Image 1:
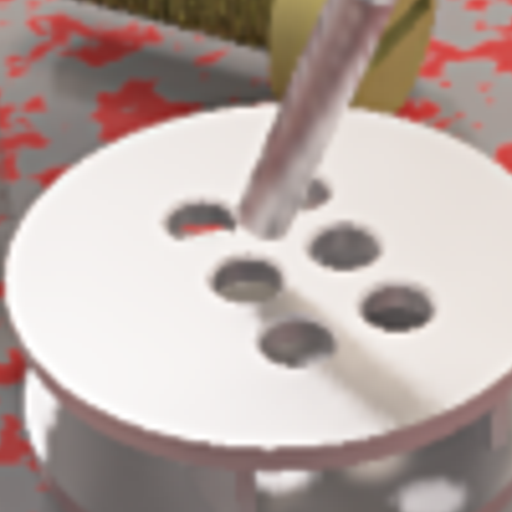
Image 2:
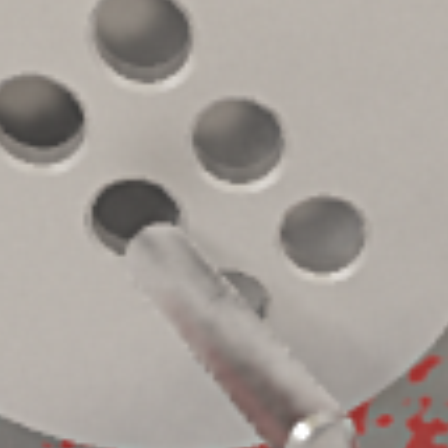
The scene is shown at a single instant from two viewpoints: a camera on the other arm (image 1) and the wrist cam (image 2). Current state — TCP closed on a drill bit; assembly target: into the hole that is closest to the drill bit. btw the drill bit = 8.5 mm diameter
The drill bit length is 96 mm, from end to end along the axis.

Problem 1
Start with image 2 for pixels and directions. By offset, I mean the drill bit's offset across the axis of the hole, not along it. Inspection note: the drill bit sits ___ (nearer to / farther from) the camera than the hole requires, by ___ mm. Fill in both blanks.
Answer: Nearer to, 1.4 mm

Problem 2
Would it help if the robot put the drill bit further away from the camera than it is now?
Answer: Yes

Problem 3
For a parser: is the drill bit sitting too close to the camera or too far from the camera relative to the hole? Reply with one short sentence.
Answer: It is too close to the camera.

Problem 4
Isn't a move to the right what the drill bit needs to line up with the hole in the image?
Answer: No

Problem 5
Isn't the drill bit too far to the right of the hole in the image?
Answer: Yes

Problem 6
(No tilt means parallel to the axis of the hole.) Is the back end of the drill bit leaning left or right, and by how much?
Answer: Right, 21°

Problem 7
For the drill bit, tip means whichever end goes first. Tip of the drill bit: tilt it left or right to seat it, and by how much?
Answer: Right by 21°
